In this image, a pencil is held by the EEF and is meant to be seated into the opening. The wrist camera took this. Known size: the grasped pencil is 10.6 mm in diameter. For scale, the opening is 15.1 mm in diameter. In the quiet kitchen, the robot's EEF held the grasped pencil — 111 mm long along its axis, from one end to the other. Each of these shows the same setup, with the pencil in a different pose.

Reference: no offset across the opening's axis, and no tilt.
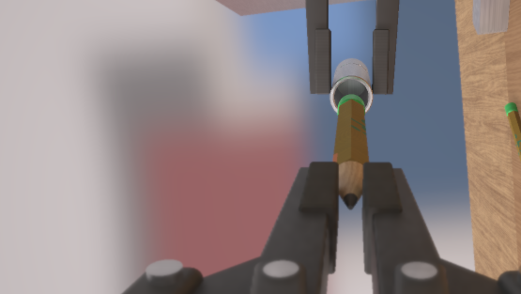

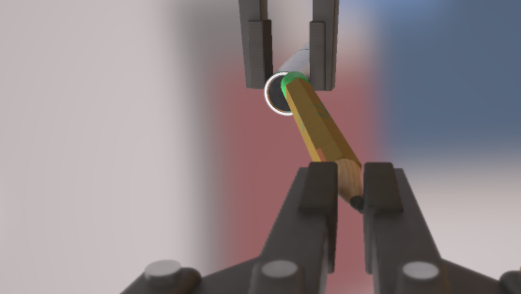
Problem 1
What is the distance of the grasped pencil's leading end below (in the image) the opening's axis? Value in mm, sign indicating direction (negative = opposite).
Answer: -7.5
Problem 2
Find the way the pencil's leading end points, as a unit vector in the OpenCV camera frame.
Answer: [-0.21, -0.42, 0.88]

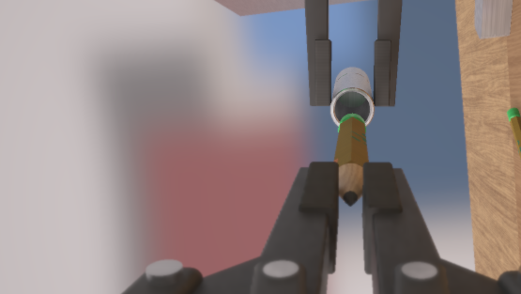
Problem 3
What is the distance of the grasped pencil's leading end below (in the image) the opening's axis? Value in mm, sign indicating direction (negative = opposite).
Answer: 3.8
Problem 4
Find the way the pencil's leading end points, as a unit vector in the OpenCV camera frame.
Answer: [0.02, -0.27, 0.96]
